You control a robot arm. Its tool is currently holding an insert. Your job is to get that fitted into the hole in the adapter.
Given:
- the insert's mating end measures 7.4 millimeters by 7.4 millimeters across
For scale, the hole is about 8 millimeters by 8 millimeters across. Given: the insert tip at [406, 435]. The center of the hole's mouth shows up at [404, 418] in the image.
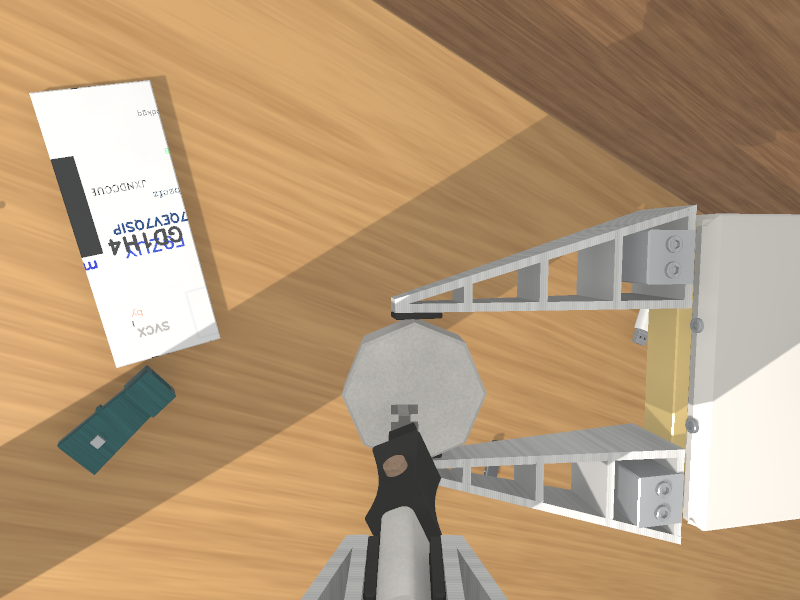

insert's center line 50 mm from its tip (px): [407, 564]
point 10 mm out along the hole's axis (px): [406, 429]
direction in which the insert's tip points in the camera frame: [0.01, -0.27, 0.96]
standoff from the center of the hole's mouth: 9.6 mm
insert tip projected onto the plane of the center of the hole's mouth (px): [405, 424]
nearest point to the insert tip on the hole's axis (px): [406, 428]
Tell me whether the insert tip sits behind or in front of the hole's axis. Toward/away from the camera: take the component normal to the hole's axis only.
behind
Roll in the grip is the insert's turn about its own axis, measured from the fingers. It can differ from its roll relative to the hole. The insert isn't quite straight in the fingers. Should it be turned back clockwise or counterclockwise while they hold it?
It should be turned back clockwise, 23 degrees.
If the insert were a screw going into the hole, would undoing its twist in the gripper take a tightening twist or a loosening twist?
It would take a tightening twist of 23 degrees.
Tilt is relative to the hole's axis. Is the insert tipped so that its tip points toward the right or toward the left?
Its tip points toward the right.
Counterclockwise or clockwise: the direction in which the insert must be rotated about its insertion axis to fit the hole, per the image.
clockwise
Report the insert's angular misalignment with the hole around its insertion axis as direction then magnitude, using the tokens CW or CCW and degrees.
CCW 23
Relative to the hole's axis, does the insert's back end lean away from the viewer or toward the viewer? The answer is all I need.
away
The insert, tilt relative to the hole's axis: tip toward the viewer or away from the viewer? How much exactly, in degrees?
toward, 9 degrees
